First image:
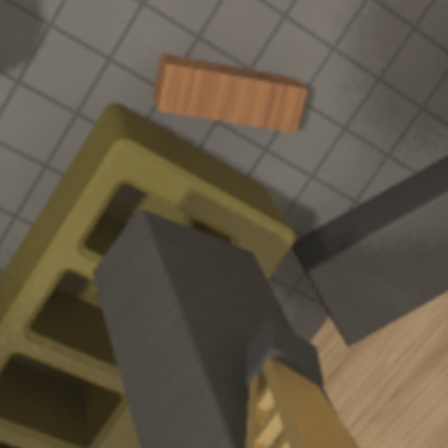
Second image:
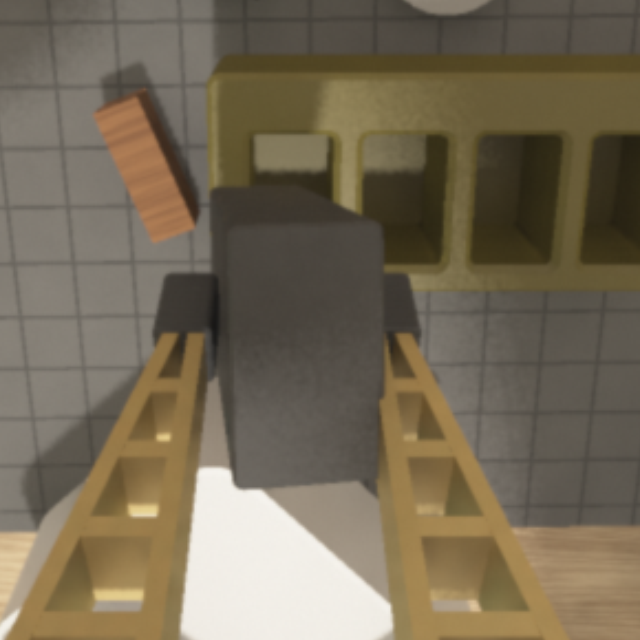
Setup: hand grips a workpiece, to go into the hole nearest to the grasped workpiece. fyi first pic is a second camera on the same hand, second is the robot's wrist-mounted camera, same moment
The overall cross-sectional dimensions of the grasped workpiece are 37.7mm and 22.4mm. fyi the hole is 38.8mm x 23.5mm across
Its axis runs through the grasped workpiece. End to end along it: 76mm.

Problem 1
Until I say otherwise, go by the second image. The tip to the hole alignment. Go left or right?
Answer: right
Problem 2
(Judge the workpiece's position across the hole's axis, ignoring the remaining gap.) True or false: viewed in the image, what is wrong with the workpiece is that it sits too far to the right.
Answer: False
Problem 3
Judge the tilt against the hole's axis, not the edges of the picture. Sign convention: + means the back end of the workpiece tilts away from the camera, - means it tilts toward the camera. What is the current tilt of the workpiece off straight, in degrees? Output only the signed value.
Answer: -14
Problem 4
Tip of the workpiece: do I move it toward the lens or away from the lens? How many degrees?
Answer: Toward the lens, 14°
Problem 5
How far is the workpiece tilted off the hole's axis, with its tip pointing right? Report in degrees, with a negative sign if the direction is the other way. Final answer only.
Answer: -7
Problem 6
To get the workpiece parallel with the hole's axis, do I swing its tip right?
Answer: yes
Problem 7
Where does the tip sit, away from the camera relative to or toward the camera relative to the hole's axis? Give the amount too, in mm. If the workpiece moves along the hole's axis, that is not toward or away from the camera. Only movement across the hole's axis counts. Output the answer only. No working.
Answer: away, 5 mm
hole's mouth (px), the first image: (160, 245)
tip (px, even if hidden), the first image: (175, 262)
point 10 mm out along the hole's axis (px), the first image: (164, 261)
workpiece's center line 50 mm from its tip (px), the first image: (238, 420)
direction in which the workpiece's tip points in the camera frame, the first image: [-0.32, -0.59, 0.74]
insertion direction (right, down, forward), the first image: [-0.22, -0.39, 0.90]
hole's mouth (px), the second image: (291, 204)
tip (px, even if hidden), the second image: (257, 263)
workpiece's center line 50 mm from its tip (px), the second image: (284, 312)
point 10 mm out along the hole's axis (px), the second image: (291, 216)
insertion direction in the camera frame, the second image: [0.00, -0.27, 0.96]
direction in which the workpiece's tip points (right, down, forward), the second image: [-0.14, -0.03, 0.99]
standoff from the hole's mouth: 29 mm
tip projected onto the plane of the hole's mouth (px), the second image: (261, 220)
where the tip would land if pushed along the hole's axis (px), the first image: (161, 215)
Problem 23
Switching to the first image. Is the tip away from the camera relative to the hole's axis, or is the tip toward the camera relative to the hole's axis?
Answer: toward
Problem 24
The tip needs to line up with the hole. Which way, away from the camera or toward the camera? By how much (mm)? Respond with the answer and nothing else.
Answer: away, 9 mm
